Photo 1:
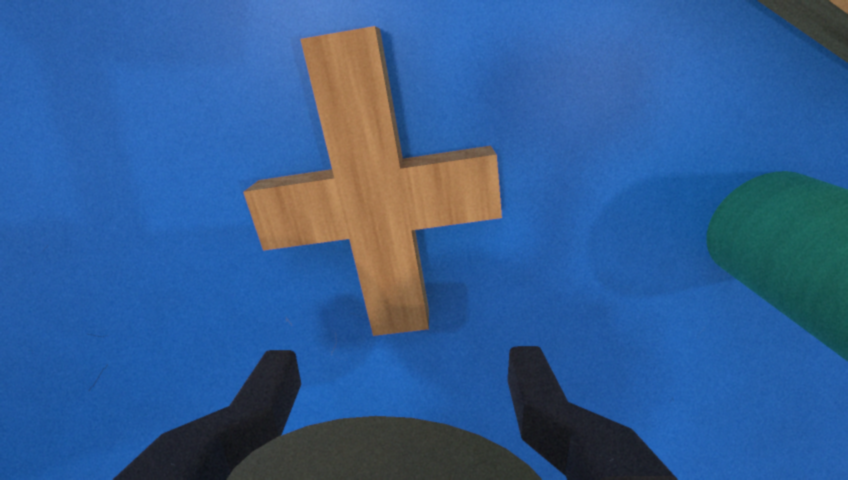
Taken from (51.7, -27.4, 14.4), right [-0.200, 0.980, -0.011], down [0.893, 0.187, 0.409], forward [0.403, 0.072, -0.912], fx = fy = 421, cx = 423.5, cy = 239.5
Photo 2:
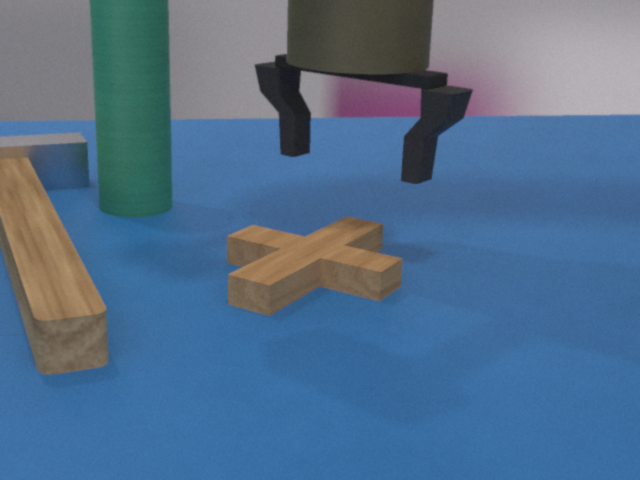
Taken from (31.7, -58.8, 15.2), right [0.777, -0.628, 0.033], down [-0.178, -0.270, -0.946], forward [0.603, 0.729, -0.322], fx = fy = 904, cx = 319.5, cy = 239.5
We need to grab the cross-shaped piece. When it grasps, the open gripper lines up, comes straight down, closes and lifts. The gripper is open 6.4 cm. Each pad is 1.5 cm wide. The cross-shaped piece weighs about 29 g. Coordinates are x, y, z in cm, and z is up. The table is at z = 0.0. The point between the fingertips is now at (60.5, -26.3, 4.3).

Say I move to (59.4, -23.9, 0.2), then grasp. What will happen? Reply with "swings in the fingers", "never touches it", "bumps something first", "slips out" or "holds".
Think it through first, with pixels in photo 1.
Open fingertips: (393, 284) and (559, 280)
Their height above the table: 0.2 cm
Way in: a finger hits the cross-shaped piece at (368, 281).
Answer: bumps something first

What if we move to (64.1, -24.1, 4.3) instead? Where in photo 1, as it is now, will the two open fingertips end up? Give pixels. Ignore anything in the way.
(355, 460) and (542, 458)

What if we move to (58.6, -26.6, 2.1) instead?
(314, 280) and (506, 276)
